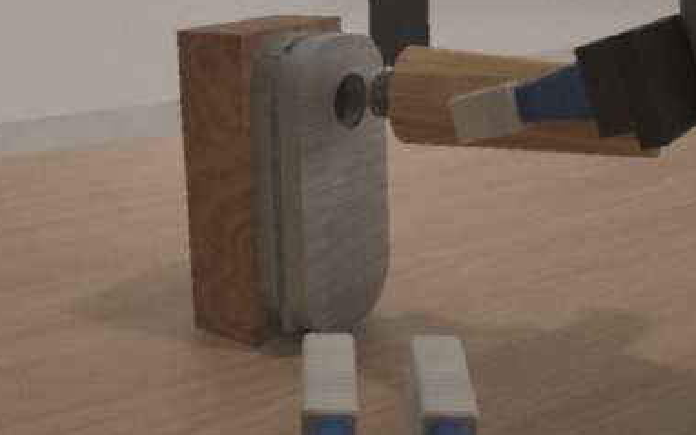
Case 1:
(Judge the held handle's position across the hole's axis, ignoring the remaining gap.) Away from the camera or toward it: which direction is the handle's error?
Away from the camera.

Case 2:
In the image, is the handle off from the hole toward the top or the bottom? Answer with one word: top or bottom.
top

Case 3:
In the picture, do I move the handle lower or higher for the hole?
Move it lower in the picture.

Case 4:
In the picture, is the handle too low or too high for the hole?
It's too high in the picture.

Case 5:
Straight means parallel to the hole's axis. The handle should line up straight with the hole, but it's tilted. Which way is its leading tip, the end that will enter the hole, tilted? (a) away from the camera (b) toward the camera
b

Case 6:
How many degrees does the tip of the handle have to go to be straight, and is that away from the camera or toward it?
5.1°, away from the camera

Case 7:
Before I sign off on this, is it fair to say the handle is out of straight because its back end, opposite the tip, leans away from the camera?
Yes
